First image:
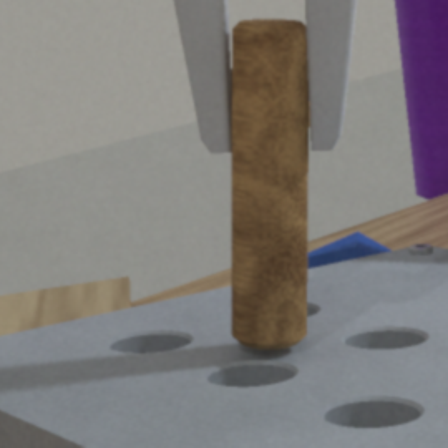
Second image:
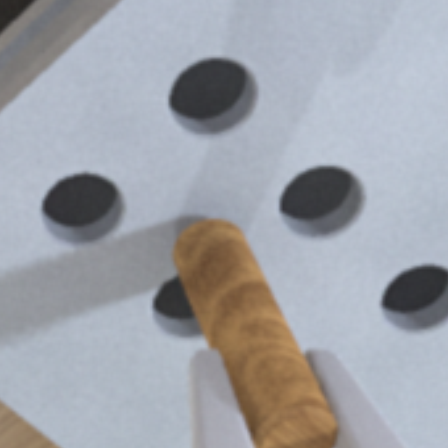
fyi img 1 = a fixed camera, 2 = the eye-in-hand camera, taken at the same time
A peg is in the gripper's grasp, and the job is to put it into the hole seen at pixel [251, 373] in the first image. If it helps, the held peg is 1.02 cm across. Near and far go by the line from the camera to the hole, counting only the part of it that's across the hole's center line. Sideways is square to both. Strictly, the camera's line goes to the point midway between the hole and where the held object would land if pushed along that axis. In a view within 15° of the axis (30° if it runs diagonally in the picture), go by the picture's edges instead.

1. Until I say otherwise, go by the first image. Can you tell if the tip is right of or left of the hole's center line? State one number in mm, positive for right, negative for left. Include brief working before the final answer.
Tip at (269, 340), hole at (251, 373)
Gap along the axis ≈ 1.3 mm
Pushed straight in, it lands at (269, 350)
Its miss has a component of 19.5 px right
Scale that way ≈ 7.6 px/mm
Offset = 19.5 / 7.6 = 2.6 mm
So: 2.6
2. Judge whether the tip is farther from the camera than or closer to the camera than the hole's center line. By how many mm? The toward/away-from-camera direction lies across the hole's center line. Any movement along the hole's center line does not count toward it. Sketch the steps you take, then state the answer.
The first image: tip at (269, 340), hole at (251, 373)
The second image: tip at (207, 246), hole at (191, 306)
Let g be the gap along the axis, d the offset away from the first image's camera, and s the offset to the right in the first image
s ≈ 2.6 mm
In the first image it looks 4.2 mm out along the axis: 0.96 g + 0.27 d = 4.2
In the second image it looks -7.3 mm out along the axis: 0.57 g - 0.8 d + 0.17 s = -7.3
Solving: g = 1.4 mm, d = 10.7 mm
So: 10.7 mm farther
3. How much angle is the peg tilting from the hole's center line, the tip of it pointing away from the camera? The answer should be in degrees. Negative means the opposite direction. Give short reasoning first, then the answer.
If it were straight, the peg would be seen about 75° from end-on
It's seen about 73° from end-on
Its tail end leans 75 - 73 = 2° closer to the camera, so its tip points farther from the camera
So: 2
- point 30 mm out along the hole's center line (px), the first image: (240, 140)
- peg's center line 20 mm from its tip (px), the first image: (269, 194)
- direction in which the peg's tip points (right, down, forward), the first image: [-0.01, 0.99, 0.11]
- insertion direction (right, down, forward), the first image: [0.04, 1.00, 0.07]
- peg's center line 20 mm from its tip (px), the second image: (245, 329)
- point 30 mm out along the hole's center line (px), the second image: (235, 434)
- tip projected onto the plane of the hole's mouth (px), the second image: (205, 241)
